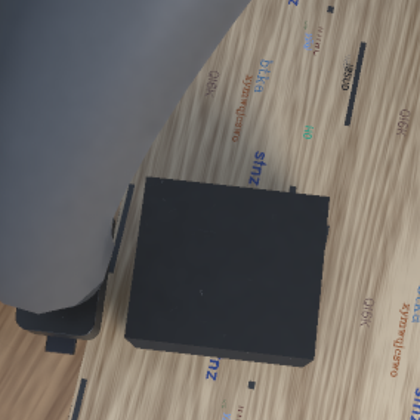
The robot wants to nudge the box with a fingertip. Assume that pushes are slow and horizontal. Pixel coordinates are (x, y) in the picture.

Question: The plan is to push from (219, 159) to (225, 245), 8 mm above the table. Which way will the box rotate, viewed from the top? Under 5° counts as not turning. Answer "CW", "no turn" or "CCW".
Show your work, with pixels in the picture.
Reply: In the picture, it goes mostly down.
The center of mass is at (227, 276). Projected to the push's height, it's at (227, 283).
The push's line passes through the center of mass.
Pushing down, through the center of mass, slides it with almost no turn.
Answer: no turn
